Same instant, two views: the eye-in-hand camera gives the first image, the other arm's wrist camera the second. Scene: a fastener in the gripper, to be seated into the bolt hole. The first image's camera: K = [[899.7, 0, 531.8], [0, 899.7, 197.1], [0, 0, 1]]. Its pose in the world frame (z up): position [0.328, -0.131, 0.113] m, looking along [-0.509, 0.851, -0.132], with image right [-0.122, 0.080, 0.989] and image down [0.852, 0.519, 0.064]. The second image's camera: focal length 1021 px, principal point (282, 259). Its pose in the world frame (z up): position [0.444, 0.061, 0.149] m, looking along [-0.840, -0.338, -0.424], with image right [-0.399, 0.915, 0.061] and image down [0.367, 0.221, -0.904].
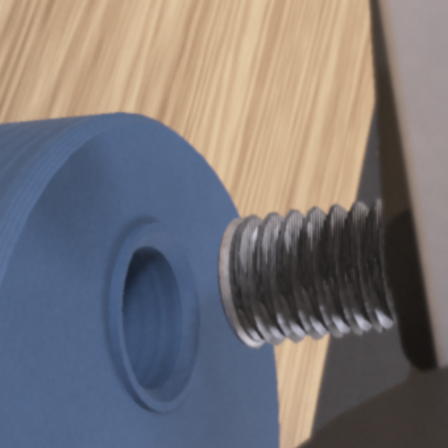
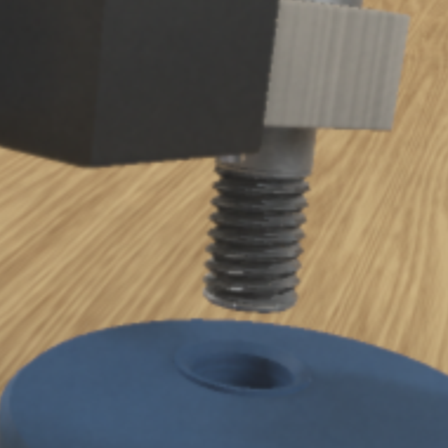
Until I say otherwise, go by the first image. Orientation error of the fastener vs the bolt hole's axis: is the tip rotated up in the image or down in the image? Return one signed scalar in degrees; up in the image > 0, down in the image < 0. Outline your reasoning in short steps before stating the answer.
Tip at (243, 282)
20 mm back along its center line: (374, 265)
If it were straight, that would be at (376, 270)
The difference has a component of 5.3 px up in the image
At about 6.77 px/mm, that's 5.3 / 6.77 = 0.8 mm
Its tail end leans asin(0.8 / 20) = 2° that way, so its tip points down in the image
So: -2

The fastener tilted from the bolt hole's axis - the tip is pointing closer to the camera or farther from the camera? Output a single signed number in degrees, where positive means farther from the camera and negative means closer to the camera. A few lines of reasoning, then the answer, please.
If it were straight, the fastener would be seen about 70° from end-on
It's seen about 68° from end-on
Its tail end leans 70 - 68 = 2° closer to the camera, so its tip points farther from the camera
So: 2

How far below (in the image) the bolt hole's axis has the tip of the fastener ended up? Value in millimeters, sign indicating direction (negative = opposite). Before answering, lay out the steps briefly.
Tip at (243, 282), bolt hole at (164, 315)
Gap along the axis ≈ 12.3 mm
Pushed straight in, it lands at (162, 289)
Its miss has a component of 26.3 px up in the image
Scale that way ≈ 6.72 px/mm
Offset = 26.3 / 6.72 = 3.9 mm
So: -3.9
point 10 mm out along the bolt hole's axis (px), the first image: (230, 310)
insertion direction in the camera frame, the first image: [-1.00, 0.09, 0.04]
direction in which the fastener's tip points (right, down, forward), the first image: [-0.99, 0.13, 0.06]
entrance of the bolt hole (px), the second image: (243, 363)
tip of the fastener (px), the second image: (249, 299)
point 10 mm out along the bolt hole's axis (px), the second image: (249, 316)
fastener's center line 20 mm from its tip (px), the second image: (259, 203)
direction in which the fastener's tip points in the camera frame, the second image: [-0.11, 0.97, 0.23]
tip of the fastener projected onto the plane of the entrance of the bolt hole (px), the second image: (242, 356)
